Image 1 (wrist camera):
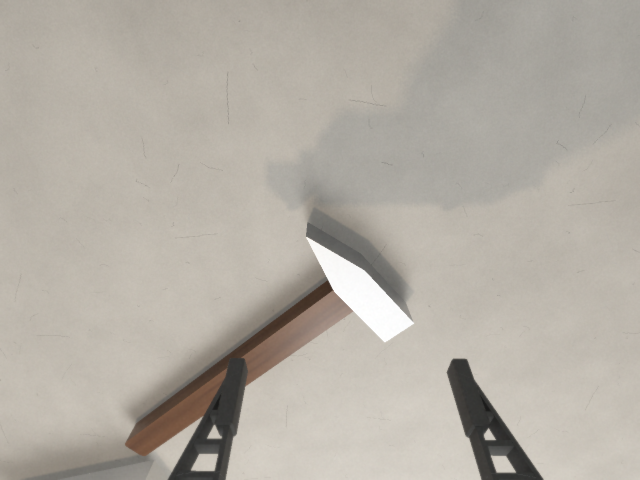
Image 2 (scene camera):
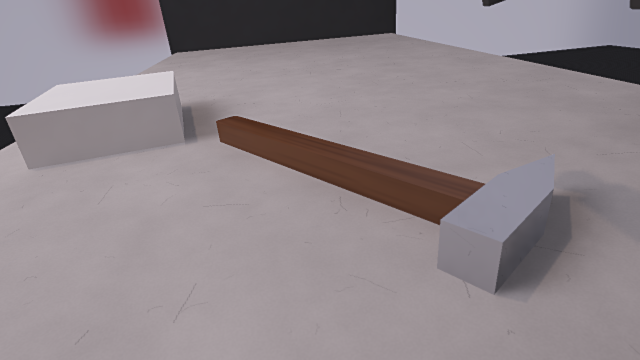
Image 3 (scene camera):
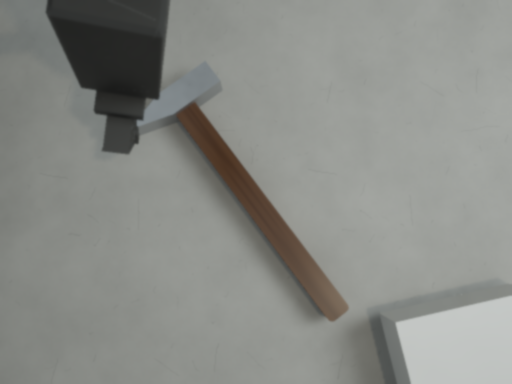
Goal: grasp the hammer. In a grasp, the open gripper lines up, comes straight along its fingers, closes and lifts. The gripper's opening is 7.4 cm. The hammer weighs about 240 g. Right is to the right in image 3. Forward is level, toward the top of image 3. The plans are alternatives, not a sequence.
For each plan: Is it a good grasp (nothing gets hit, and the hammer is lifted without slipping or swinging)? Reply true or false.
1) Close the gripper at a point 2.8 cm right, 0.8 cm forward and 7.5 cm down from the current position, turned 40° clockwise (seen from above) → true
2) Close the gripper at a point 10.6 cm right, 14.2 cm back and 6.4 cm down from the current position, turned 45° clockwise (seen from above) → false
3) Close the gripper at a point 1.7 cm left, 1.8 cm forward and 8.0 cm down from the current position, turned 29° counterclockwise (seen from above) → true
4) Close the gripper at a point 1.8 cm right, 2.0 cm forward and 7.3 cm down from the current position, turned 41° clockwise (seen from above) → false
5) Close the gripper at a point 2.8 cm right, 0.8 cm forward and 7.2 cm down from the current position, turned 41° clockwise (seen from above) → true
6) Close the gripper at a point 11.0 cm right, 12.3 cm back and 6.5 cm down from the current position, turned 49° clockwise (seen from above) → false
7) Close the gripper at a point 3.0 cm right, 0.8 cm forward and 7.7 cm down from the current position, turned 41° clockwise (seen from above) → true
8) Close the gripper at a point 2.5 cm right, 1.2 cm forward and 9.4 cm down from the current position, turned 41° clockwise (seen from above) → false
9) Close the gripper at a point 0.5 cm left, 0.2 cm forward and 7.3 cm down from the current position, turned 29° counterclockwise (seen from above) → true
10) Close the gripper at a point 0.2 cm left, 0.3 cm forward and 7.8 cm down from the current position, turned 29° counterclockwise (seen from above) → true
